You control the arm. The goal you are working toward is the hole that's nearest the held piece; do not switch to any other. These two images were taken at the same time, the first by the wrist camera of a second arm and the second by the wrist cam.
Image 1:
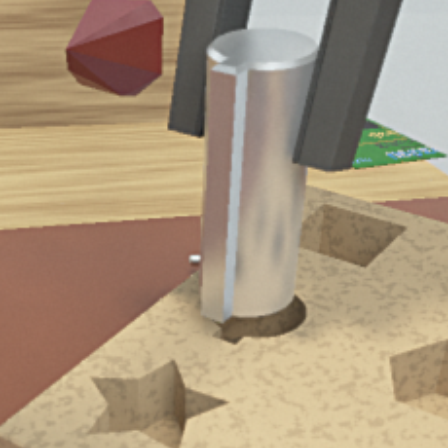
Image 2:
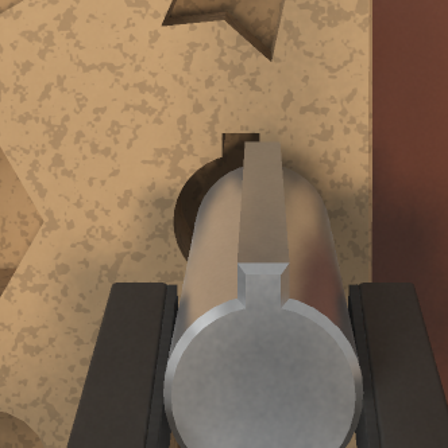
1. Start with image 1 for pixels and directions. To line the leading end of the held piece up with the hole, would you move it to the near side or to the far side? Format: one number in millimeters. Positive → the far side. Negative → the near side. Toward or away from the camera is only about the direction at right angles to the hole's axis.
-2.5
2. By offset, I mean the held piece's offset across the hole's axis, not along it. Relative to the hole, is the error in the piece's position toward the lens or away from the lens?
Away from the lens
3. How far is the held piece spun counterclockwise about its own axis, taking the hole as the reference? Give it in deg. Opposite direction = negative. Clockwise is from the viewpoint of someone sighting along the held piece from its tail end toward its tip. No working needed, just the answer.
0
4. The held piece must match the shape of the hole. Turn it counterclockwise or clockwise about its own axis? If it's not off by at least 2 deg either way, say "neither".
neither
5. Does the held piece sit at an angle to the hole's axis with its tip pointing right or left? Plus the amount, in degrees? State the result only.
0 deg
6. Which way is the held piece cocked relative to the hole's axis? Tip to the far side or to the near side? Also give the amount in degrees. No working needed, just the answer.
1 deg to the near side
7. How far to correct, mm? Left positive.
-3.8 mm
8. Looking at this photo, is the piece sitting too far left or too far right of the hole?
It's sitting too far left.
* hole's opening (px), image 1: (257, 310)
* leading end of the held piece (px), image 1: (245, 294)
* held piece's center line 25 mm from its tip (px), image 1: (251, 215)
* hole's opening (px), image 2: (241, 221)
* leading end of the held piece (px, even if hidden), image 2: (262, 228)
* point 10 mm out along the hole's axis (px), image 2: (239, 236)
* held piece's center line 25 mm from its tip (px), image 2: (262, 273)
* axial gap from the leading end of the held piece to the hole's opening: 3.6 mm
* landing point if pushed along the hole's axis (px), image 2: (262, 222)
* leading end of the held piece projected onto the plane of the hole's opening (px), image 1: (245, 304)
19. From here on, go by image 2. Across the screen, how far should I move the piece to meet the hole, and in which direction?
4.6 mm to the left
